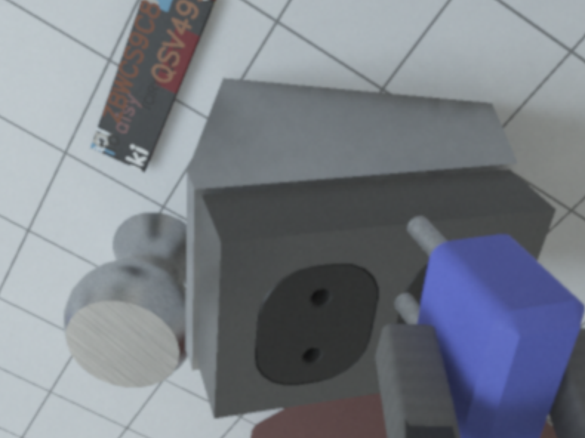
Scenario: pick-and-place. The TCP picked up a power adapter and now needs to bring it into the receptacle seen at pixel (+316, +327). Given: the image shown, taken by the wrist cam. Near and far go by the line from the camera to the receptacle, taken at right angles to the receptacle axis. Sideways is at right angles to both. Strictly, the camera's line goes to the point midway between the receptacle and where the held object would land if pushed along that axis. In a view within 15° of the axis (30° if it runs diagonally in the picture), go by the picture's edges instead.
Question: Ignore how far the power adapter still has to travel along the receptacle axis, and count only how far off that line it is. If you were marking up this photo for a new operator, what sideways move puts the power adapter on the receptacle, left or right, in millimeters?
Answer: Left, 25.5 mm
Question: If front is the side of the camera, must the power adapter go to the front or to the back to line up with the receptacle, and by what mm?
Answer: To the back, 20.0 mm.
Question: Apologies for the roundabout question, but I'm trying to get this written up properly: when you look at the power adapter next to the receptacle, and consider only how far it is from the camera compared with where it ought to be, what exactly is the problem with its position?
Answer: It's too close to the camera
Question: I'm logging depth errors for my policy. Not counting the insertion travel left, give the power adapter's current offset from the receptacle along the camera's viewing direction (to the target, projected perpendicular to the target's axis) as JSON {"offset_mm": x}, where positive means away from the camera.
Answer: {"offset_mm": -20.0}
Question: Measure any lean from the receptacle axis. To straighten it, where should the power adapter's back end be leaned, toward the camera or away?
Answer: It should be leaned away from the camera.
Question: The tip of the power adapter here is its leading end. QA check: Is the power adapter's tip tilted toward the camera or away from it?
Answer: The tip is tilted 2° away from the camera.
